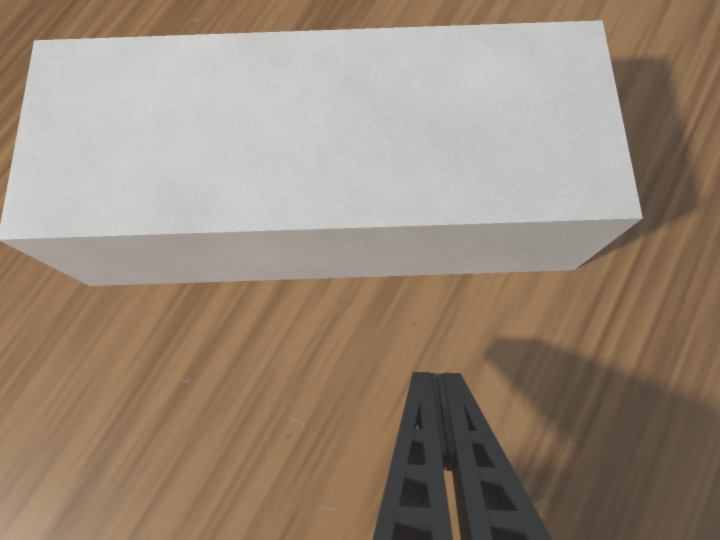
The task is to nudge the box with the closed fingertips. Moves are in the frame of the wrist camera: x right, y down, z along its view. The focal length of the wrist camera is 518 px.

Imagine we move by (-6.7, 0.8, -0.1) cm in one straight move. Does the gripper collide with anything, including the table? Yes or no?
No

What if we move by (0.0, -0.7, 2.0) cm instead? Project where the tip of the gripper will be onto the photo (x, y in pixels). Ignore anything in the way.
(424, 337)

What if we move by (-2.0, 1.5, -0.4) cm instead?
(347, 454)
